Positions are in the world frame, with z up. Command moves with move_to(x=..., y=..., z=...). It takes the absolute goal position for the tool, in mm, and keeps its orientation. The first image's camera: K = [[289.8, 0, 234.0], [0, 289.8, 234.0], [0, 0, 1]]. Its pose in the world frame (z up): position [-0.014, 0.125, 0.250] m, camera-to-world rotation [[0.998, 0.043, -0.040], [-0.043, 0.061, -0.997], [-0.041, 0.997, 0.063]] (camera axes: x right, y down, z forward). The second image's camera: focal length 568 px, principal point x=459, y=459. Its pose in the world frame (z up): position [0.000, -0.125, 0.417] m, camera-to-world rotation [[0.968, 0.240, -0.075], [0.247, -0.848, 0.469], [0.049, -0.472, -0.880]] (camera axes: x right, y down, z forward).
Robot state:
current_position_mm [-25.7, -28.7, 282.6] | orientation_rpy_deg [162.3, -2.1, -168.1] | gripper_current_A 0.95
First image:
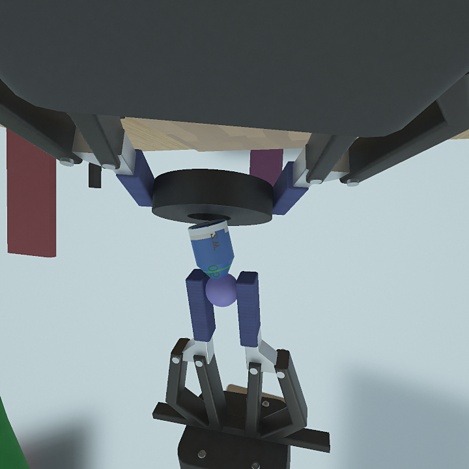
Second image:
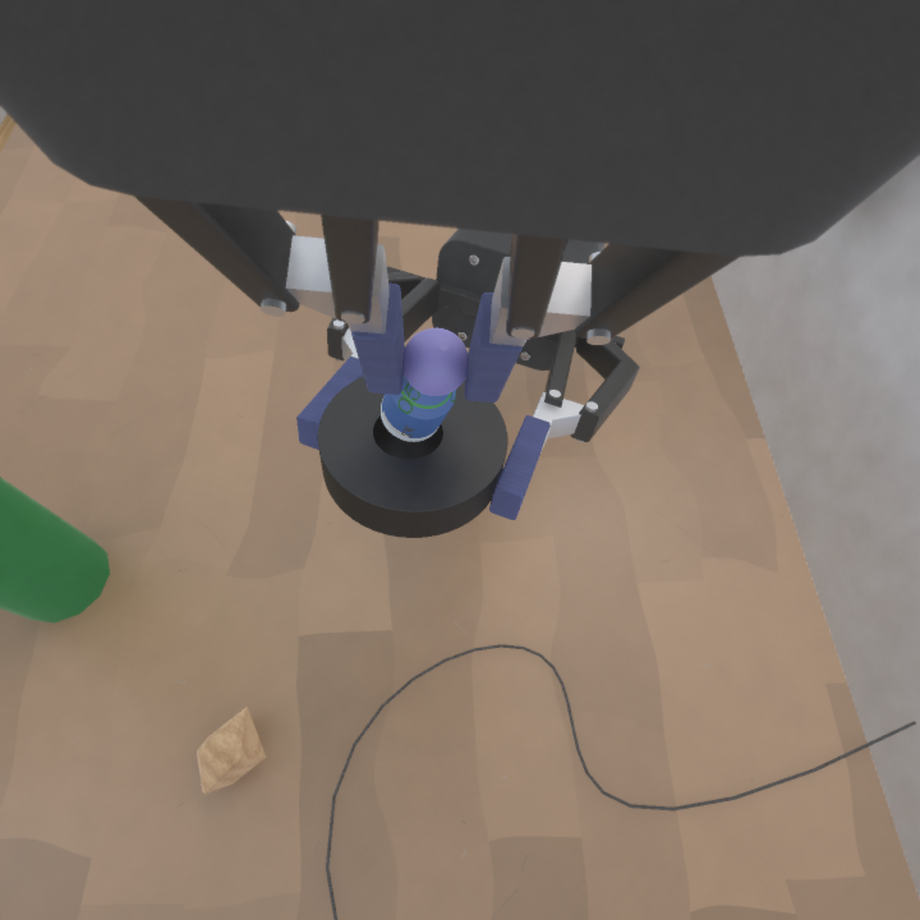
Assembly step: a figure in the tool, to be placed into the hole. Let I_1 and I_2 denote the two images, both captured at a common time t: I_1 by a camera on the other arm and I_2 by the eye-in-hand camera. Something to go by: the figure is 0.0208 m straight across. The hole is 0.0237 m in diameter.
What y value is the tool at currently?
-28.7
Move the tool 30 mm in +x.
move_to(x=4.3, y=-28.7, z=282.6)
